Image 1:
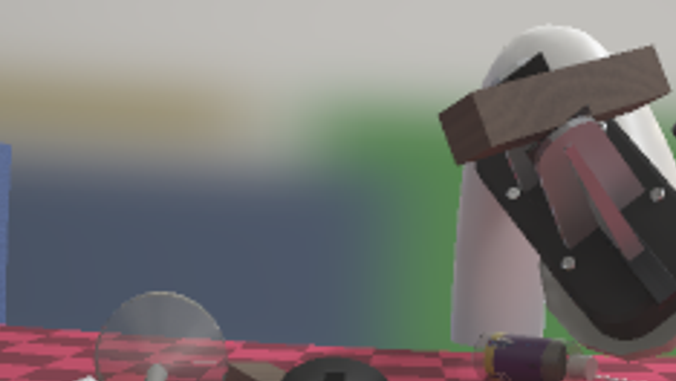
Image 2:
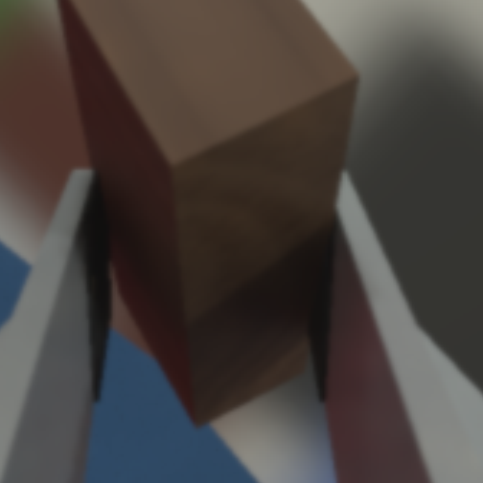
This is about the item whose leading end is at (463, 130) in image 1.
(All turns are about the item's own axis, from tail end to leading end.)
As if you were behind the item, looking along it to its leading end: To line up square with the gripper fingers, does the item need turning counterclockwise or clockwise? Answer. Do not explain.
clockwise
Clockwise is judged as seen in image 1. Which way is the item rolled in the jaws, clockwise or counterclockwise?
clockwise
